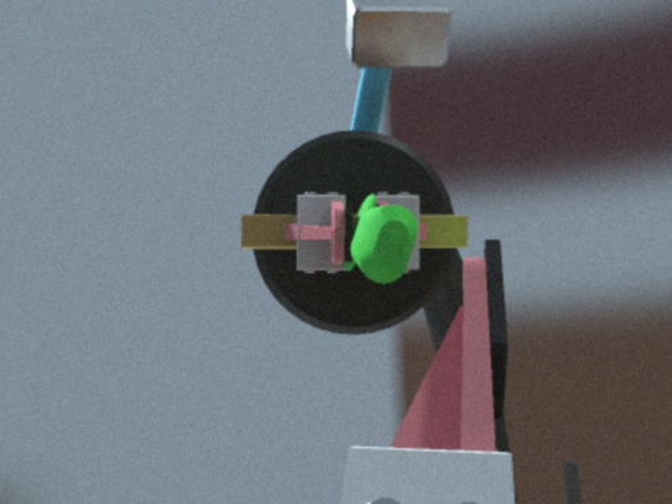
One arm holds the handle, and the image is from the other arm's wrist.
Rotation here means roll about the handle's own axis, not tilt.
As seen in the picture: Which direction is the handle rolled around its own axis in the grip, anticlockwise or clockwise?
clockwise
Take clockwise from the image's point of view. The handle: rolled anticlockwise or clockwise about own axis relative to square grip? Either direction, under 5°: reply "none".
clockwise
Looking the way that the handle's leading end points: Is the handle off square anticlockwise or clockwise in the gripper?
anticlockwise
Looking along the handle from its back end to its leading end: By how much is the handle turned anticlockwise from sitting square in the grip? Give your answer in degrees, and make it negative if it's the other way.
+18.6
